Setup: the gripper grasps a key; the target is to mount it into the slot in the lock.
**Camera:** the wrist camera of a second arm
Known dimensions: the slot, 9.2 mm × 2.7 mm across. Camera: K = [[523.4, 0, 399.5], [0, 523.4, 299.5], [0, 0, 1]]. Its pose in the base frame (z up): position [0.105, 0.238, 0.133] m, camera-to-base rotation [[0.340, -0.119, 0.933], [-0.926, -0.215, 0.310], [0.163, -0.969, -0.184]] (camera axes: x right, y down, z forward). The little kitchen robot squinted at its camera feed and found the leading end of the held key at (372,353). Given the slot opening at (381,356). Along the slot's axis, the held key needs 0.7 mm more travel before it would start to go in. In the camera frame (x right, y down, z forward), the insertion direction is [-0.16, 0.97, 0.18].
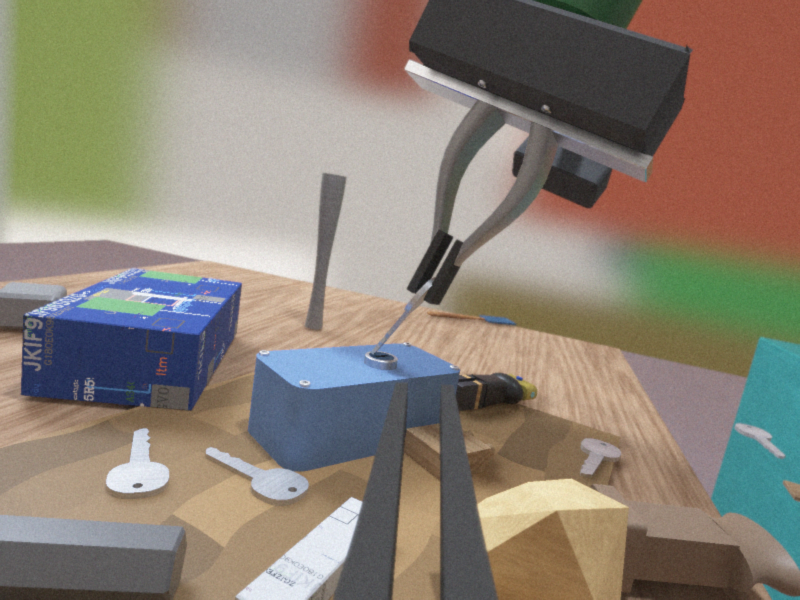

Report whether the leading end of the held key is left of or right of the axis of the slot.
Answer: Left

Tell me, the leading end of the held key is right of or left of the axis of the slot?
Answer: Left

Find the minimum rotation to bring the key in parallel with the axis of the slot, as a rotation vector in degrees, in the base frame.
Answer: [-31, 2, 0]

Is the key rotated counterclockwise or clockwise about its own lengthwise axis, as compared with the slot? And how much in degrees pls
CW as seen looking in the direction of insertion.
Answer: Hard to tell from this view: somewhere between 6° counterclockwise and 38° counterclockwise. A closer look or another angle would help.

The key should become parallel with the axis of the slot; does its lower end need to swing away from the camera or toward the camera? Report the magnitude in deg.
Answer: Toward, 14°

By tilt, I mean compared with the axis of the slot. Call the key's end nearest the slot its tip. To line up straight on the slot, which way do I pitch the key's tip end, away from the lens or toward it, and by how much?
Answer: Toward the lens, 14°

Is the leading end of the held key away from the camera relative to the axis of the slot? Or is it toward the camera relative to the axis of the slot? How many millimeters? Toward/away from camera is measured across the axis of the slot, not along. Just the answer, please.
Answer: Away, 1.0 mm

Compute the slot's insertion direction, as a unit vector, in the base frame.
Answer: [0.00, 0.00, -1.00]

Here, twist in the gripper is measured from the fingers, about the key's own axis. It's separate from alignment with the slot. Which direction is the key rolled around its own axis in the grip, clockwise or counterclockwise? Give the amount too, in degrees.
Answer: Can't tell exactly from this view: probably between 4° counterclockwise and 36° counterclockwise. A closer look or another angle would help.

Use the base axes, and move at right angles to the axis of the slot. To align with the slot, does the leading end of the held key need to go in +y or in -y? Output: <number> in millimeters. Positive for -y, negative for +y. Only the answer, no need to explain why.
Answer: +5.3

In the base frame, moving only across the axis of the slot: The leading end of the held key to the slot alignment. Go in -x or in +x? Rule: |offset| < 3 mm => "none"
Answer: none
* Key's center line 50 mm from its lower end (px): (427,288)
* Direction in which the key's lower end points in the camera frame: [-0.60, 0.72, 0.35]
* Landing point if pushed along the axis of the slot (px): (372,354)
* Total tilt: 31°
